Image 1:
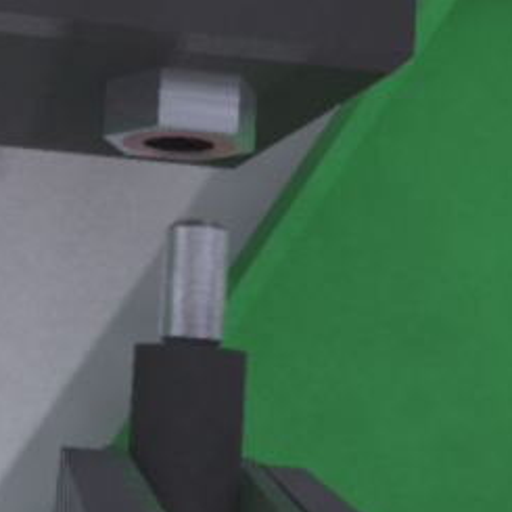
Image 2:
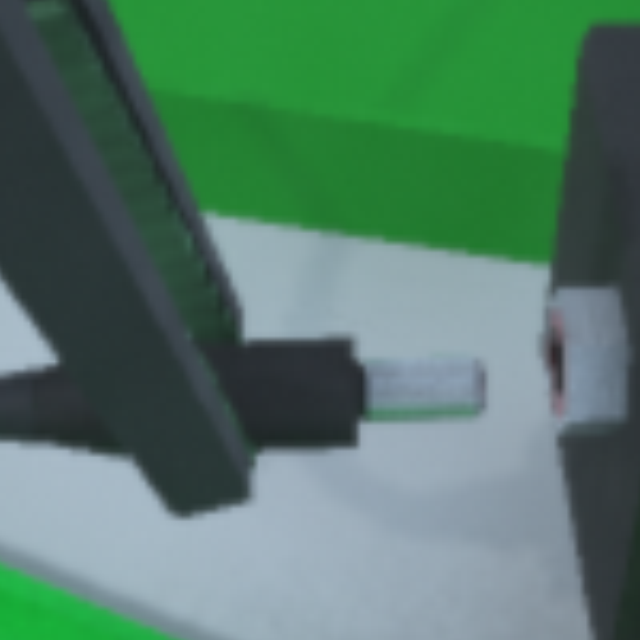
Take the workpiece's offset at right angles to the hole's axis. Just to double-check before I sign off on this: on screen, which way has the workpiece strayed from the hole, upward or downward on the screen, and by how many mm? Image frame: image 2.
Downward, 1.8 mm
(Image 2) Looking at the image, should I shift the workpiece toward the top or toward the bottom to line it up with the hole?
Shift it toward the top of the image.
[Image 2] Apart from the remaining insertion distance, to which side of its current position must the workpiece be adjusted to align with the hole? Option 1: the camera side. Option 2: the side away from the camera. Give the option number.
2
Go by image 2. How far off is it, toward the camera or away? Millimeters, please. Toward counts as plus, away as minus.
+1.2 mm
